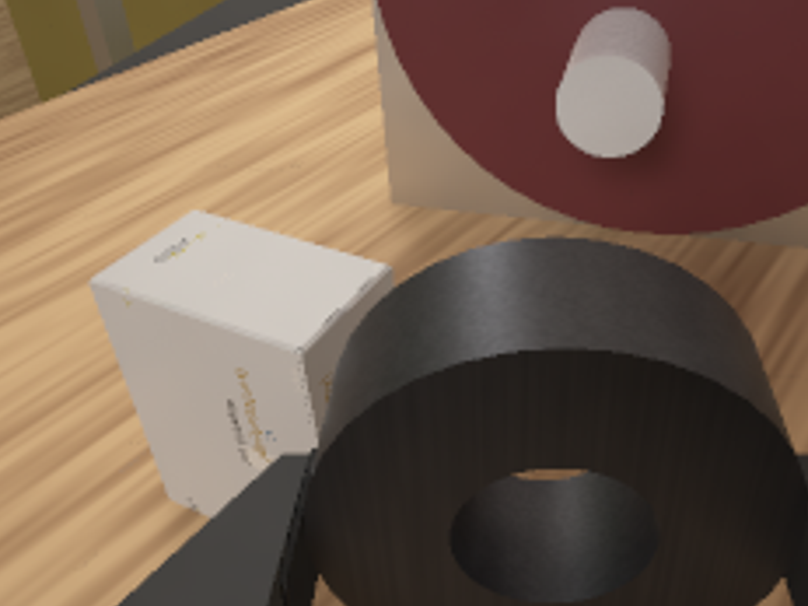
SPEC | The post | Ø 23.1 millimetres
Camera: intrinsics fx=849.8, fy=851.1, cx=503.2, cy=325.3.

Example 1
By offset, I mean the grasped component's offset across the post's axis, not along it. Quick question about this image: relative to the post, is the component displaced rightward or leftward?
It's displaced rightward.
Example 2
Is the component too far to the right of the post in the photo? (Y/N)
Y
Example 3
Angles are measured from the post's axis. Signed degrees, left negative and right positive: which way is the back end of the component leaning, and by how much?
+11.5°
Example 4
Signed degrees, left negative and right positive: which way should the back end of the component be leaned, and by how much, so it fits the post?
-11.5°
